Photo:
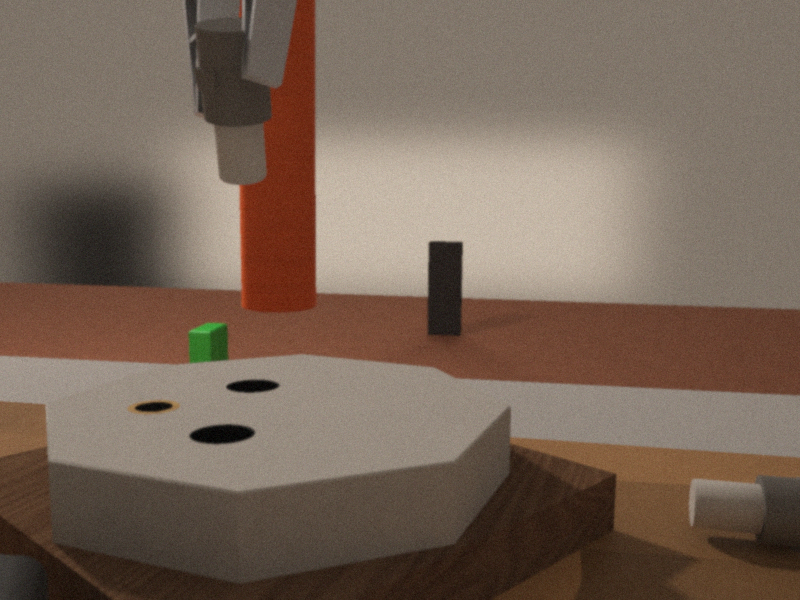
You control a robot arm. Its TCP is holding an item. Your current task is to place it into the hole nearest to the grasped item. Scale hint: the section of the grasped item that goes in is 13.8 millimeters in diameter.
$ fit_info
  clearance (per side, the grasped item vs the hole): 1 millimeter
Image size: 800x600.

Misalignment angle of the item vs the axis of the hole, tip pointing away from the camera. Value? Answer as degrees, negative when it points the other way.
+20

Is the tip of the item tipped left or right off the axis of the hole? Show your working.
Tip at (242, 176)
30 mm back along its center line: (234, 74)
If it were straight, that would be at (240, 71)
The difference has a component of 6.1 px left
At about 3.61 px/mm, that's 6.1 / 3.61 = 1.7 mm
Its rear end leans asin(1.7 / 30) = 3° that way, so its tip points right
Final answer: right

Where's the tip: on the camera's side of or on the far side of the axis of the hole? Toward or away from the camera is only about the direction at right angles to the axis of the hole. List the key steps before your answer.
Tip at (242, 176), hole at (253, 385)
Gap along the axis ≈ 64.0 mm
Pushed straight in, it lands at (247, 388)
Its miss has a component of 2.6 px towards the camera
Scale that way ≈ 0.82 px/mm
Offset = 2.6 / 0.82 = 3.2 mm
Final answer: camera's side

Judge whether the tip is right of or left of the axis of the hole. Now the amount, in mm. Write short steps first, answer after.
Tip at (242, 176), hole at (253, 385)
Gap along the axis ≈ 64.0 mm
Pushed straight in, it lands at (247, 388)
Its miss has a component of 5.9 px left
Scale that way ≈ 3.31 px/mm
Offset = 5.9 / 3.31 = 1.8 mm
Final answer: 1.8 mm left

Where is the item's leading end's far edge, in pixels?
(242, 168)

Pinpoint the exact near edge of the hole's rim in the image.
(253, 392)

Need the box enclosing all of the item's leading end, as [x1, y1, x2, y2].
[220, 168, 265, 184]

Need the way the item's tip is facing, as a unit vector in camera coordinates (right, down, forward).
[-0.01, 0.87, 0.49]

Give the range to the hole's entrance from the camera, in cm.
26.6 cm
